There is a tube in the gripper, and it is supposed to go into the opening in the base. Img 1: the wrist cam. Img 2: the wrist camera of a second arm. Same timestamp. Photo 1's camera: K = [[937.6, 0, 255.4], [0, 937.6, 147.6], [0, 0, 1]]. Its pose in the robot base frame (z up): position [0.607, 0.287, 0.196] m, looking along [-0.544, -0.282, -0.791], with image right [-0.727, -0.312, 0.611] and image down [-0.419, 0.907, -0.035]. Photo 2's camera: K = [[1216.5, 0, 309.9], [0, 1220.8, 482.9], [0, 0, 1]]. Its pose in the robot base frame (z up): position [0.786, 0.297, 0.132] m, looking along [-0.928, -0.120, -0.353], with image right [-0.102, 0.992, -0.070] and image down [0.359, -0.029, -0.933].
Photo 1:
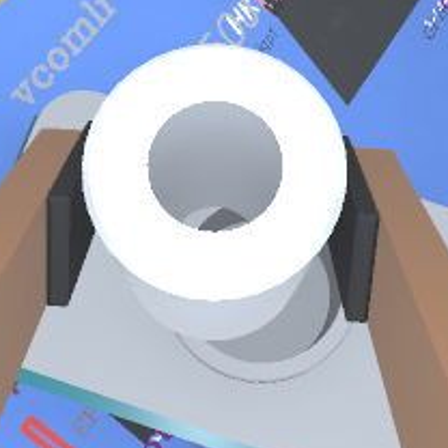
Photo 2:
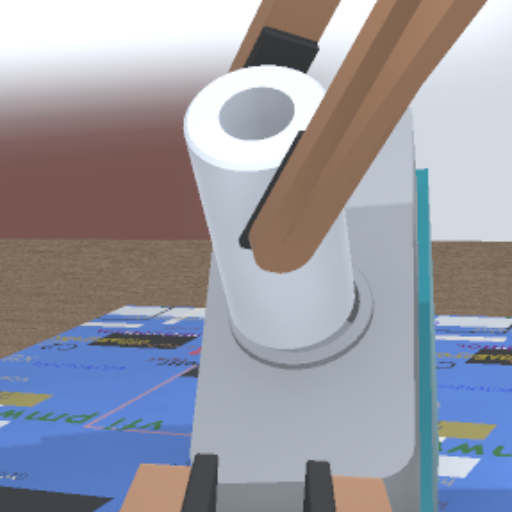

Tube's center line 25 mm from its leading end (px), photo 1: (215, 218)
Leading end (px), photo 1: (214, 250)
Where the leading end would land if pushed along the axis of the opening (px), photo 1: (214, 263)
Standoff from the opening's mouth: 11.8 mm
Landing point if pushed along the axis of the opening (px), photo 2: (298, 333)
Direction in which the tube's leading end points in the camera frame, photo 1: [-0.04, 0.28, 0.96]
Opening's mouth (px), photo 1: (262, 278)
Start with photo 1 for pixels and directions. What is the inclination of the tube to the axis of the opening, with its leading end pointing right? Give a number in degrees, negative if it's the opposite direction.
0
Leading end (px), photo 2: (291, 298)
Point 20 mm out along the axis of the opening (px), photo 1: (269, 258)
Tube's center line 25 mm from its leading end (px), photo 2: (276, 217)
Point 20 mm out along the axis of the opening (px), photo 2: (288, 244)
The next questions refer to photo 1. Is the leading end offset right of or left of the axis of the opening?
Left
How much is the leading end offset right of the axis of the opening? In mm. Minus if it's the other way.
-8.1
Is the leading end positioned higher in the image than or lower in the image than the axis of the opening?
Higher
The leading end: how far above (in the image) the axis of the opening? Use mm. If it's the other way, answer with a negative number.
2.5
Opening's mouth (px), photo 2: (299, 304)
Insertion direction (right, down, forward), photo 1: [-0.05, 0.28, 0.96]
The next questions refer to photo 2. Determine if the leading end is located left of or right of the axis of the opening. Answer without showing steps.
Left
